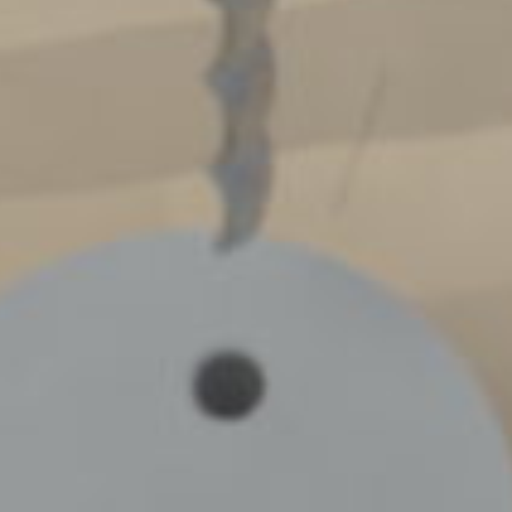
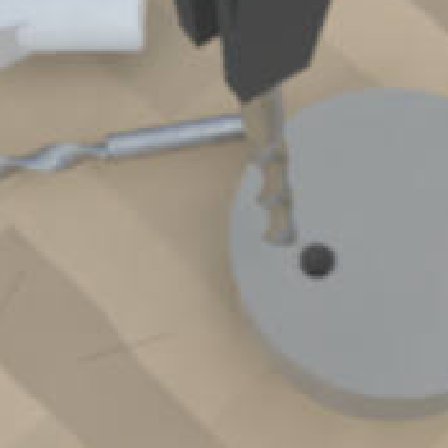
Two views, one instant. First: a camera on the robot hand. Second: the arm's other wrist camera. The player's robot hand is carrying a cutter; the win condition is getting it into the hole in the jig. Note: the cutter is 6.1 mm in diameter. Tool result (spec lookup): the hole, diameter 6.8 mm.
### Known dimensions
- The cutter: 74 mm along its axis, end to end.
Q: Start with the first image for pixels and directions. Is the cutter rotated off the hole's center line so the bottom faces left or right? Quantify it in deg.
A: 4° left
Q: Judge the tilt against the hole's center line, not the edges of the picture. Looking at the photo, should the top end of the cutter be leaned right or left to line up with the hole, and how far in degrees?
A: Left, 4°
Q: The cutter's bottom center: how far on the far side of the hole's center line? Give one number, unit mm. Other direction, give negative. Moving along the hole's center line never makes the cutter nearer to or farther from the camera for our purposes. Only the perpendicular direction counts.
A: 6.3
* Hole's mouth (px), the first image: (229, 382)
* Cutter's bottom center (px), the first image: (238, 230)
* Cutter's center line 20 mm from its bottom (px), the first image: (238, 118)
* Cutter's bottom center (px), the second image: (279, 238)
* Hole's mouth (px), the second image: (317, 259)
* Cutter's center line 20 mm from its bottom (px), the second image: (272, 189)
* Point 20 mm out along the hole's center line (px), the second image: (318, 222)
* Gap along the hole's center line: 17.9 mm
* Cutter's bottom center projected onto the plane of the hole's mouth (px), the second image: (281, 271)
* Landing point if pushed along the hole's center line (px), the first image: (251, 315)
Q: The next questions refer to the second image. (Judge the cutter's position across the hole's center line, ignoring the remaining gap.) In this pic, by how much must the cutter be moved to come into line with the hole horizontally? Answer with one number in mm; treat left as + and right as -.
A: -6.7 mm
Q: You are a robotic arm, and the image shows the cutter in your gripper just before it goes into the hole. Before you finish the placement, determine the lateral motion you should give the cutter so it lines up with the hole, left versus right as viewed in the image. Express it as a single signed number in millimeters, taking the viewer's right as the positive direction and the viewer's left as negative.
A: +6.7 mm
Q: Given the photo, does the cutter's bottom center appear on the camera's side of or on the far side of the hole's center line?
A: Camera's side
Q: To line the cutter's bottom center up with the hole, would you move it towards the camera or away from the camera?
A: Away
